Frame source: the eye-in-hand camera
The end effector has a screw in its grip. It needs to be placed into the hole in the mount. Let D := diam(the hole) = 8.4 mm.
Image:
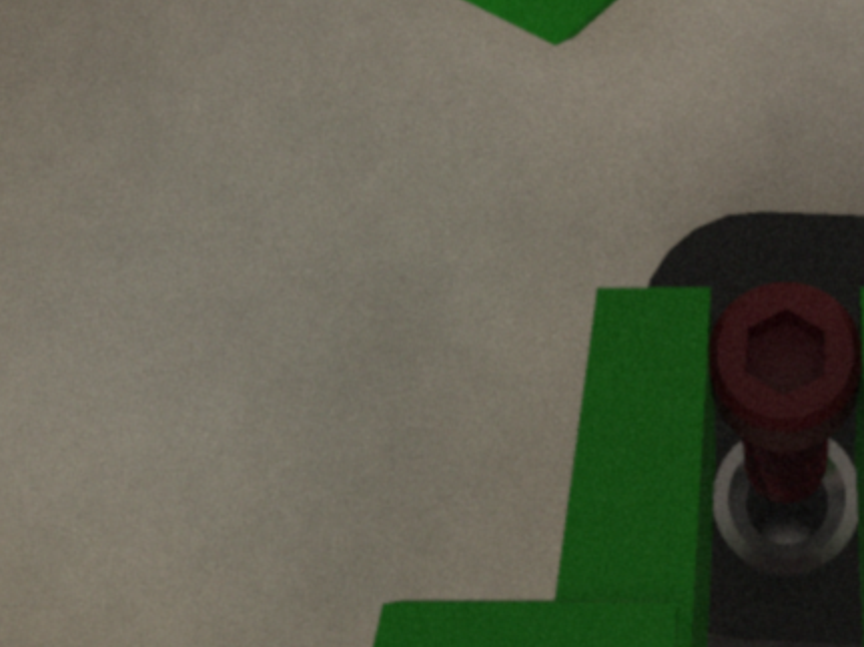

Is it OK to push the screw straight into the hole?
Yes. It's lined up and straight, so push it straight in.
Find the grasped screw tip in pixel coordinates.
(786, 462)
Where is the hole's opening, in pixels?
(787, 497)
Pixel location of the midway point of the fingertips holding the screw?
(785, 361)
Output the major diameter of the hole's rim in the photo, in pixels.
84 px
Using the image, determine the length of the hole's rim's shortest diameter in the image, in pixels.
82 px
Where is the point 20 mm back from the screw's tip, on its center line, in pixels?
(785, 393)
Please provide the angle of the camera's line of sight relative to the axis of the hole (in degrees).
15°
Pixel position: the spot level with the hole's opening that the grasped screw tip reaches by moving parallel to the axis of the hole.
(785, 497)
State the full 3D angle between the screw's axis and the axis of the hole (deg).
0°
